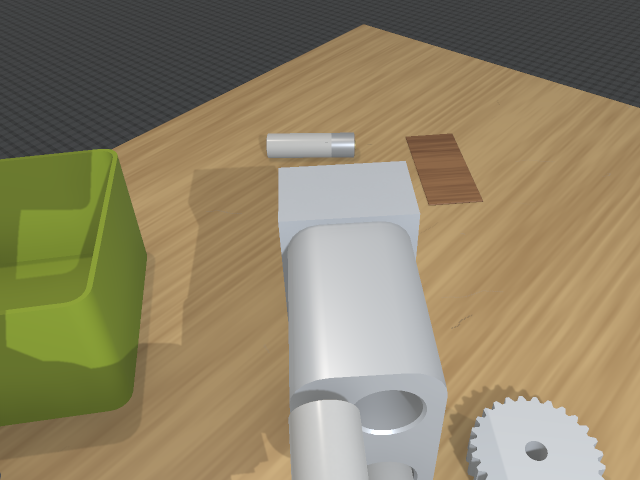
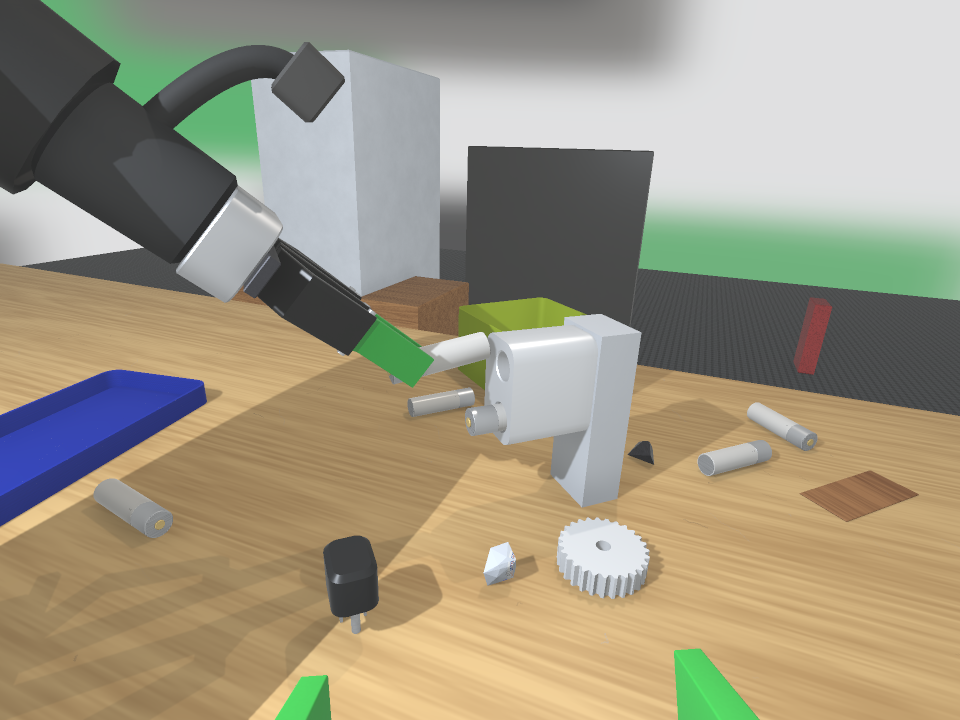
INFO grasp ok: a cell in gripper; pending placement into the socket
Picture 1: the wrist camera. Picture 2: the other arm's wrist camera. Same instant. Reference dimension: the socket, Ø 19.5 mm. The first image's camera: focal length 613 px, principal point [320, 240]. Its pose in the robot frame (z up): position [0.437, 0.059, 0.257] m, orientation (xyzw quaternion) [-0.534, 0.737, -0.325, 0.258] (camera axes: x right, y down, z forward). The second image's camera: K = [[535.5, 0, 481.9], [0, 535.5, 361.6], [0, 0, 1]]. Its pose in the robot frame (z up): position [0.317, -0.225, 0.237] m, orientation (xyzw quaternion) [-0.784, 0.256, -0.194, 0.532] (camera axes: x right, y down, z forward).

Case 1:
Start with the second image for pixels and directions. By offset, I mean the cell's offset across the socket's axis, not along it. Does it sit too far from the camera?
Yes.
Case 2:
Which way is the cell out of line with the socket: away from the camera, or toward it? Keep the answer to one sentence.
It is out of line away from the camera.
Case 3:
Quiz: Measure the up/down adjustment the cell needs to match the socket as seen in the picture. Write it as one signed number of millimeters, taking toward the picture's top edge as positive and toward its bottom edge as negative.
-15.2 mm
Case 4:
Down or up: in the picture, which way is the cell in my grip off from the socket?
up
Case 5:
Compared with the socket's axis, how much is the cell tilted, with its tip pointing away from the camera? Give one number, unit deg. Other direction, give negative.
-1
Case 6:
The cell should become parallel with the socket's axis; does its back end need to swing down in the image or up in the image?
Up
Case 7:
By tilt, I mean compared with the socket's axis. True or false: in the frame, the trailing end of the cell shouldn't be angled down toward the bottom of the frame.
True
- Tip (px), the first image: [324, 415]
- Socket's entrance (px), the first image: [388, 413]
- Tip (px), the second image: [484, 345]
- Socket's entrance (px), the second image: [502, 366]
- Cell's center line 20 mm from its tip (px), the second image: [456, 352]
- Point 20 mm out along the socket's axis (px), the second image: [473, 370]
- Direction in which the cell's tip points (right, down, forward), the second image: [0.91, -0.25, 0.34]
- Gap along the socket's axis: 5.4 mm
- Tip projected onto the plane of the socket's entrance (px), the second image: [492, 344]
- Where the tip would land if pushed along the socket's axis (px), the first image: [323, 397]
